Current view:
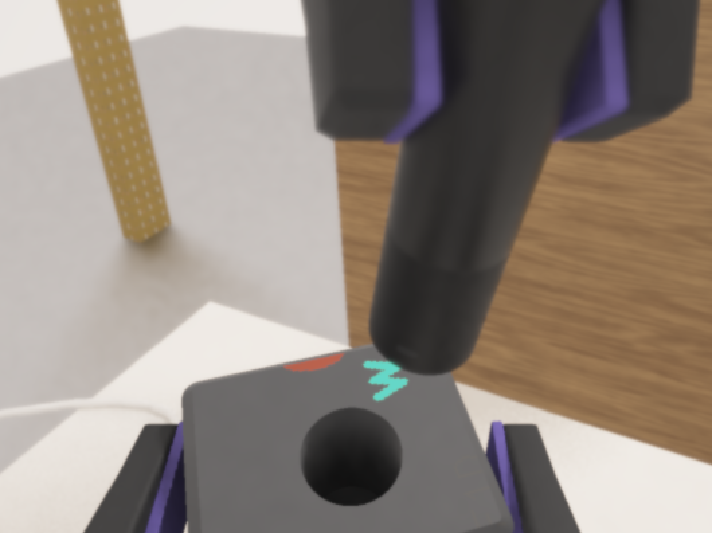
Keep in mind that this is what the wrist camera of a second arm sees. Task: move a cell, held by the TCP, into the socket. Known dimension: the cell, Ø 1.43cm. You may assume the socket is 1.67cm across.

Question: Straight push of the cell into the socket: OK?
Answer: No. Swing the cell's rear end 5° left, pivoting on its tip. Shift the cell 9 mm left and 3 mm to the near side. Then slide it straight in.
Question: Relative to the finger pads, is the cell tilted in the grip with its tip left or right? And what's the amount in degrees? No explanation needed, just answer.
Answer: 0°
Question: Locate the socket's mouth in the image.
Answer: (351, 454)
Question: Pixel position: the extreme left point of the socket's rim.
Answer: (300, 450)
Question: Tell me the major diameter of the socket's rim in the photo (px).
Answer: 103
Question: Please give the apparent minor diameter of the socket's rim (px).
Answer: 98
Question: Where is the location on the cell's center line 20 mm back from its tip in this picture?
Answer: (453, 217)
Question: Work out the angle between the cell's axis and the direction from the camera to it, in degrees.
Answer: 40
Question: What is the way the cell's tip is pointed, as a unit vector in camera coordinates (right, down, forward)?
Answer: [-0.13, 0.74, 0.66]
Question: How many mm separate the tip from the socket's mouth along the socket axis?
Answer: 30 mm
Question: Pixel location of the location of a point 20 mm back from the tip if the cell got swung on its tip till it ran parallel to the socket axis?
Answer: (436, 219)
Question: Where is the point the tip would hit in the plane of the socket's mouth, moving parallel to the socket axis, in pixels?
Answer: (407, 441)
